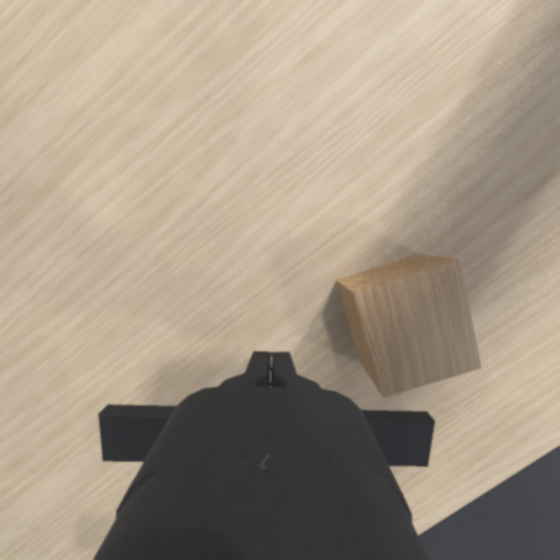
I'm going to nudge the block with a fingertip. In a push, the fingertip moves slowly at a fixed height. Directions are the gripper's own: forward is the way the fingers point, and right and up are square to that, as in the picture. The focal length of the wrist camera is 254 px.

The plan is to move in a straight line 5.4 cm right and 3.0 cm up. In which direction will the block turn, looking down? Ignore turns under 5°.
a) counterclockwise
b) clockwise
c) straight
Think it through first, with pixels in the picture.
The push goes from (271, 369) to (377, 318).
In the picture, it goes mostly right.
The center of mass is at (401, 319). Projected to the push's height, it's at (411, 326).
The push's line passes above the center of mass.
Pushing right, above the center of mass, turns it clockwise.
Answer: b

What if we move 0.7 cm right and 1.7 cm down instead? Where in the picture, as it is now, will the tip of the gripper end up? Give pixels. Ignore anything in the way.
(283, 398)

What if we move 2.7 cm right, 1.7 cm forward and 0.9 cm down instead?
(315, 369)

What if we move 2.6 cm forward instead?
(271, 348)
